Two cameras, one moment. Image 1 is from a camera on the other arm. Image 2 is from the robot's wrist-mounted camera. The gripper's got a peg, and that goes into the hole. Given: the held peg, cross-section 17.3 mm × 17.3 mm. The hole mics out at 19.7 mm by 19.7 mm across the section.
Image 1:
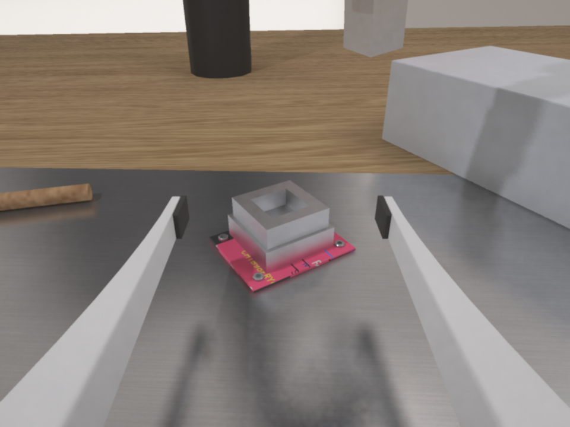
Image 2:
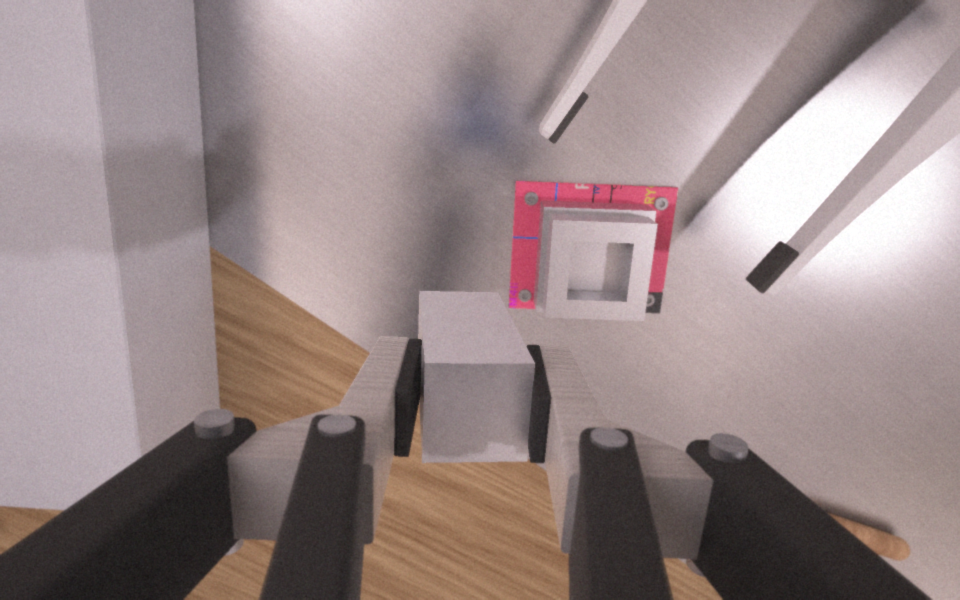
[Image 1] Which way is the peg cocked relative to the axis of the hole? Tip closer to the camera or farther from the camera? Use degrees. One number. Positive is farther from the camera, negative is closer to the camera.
7
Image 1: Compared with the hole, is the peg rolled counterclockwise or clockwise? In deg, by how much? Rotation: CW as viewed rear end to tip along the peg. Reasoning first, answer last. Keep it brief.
Across its tip, its midline runs from (356, 52) to (388, 43)
Matched to the hole, that would run from (356, 52) to (387, 43)
So it's rolled about 1° clockwise
=> Clockwise, 1°
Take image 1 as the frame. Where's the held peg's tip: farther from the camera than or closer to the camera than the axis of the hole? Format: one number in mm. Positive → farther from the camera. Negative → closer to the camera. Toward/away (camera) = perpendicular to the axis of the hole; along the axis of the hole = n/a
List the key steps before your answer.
Image 1: tip at (372, 47), hole at (279, 202)
Image 2: tip at (457, 329), hole at (599, 272)
Let g be the gap along the axis, d the offset away from image 1's camera, and s the offset to the right in image 1
s ≈ 37.5 mm
In image 1 it looks 64.5 mm out along the axis: 0.86 g + 0.5 d - 0.06 s = 64.5
In image 2 it looks -33.1 mm across the axis (right is positive): -0.95 d - 0.3 s = -33.1
Solving: g = 64.2 mm, d = 23.0 mm
=> 23.0
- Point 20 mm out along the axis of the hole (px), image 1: (279, 163)
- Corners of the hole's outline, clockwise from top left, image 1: (250, 199), (285, 188), (309, 205), (272, 218)
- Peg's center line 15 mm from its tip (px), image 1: (375, 8)
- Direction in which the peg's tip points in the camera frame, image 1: [0.07, 0.78, 0.62]
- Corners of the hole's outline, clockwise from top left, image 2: (571, 241), (634, 243), (626, 301), (566, 299)
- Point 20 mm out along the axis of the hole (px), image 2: (612, 292)
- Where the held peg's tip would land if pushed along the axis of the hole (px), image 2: (464, 252)
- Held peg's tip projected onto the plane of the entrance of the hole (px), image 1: (358, 182)
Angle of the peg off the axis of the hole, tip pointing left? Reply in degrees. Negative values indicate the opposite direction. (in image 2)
7
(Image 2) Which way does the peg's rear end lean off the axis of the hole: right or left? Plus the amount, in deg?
Right, 7°
